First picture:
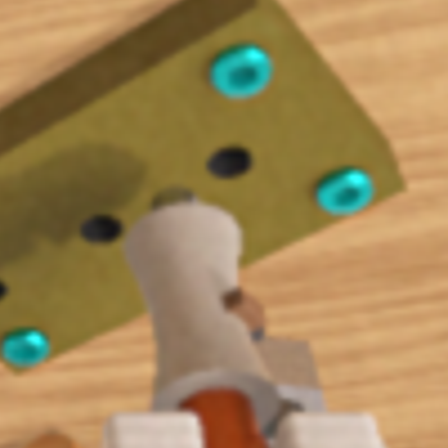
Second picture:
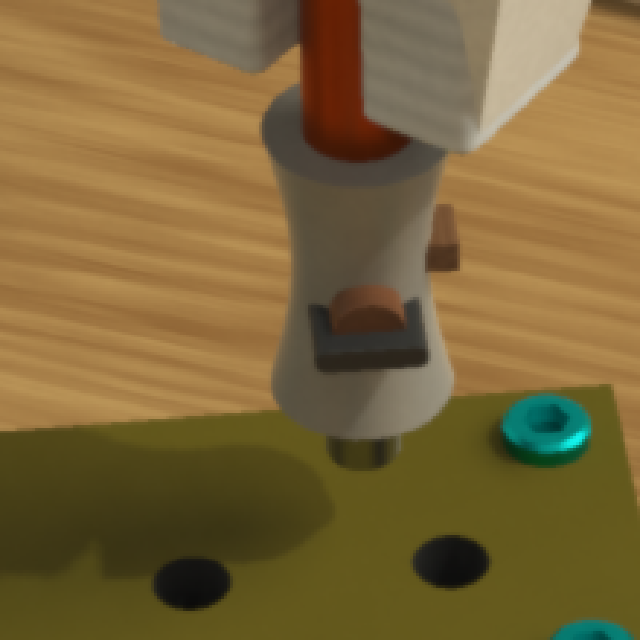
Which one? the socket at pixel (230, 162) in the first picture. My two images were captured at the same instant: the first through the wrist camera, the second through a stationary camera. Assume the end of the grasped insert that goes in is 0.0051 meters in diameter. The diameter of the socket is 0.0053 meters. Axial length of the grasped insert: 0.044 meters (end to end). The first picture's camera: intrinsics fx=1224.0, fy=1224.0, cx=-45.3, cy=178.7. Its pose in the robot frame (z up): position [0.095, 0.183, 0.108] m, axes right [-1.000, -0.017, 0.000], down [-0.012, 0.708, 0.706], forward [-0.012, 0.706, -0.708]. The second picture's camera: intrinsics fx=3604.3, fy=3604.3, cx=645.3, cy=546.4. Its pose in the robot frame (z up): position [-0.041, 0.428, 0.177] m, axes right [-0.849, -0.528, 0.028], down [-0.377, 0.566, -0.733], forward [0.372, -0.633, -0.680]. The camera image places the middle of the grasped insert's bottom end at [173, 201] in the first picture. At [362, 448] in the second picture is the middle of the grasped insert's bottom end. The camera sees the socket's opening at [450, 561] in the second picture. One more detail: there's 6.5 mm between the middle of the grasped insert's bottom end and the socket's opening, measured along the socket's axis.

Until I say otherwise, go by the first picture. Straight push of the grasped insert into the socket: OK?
Not yet. Shift the grasped insert 7 mm right and 2 mm farther from the camera. Then slide it straight in.
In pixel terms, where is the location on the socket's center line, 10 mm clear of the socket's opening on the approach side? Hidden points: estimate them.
[245, 227]
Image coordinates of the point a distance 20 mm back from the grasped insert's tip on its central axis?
[202, 348]
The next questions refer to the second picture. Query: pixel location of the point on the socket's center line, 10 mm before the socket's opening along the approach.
[449, 451]
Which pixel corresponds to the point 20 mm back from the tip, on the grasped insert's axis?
[359, 215]
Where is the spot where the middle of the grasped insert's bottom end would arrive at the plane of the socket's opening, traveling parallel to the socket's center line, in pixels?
[365, 519]
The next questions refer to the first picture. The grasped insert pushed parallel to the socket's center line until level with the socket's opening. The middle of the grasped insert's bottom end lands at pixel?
[165, 160]
